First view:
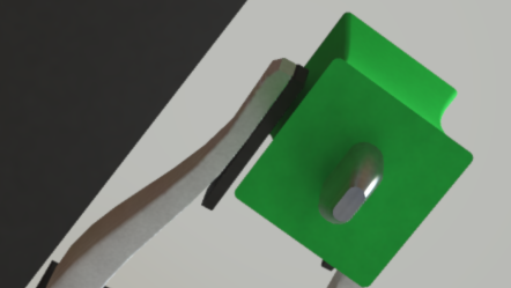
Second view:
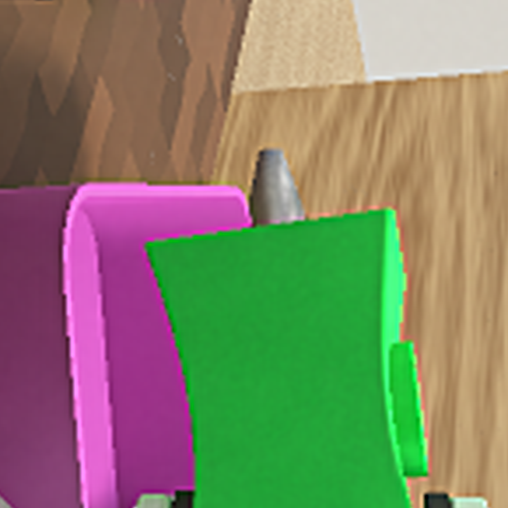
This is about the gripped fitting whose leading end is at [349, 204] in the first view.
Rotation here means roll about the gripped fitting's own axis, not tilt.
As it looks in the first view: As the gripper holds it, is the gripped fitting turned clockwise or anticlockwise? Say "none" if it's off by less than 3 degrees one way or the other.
clockwise
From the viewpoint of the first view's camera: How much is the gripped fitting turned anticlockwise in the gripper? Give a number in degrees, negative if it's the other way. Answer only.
-6.3
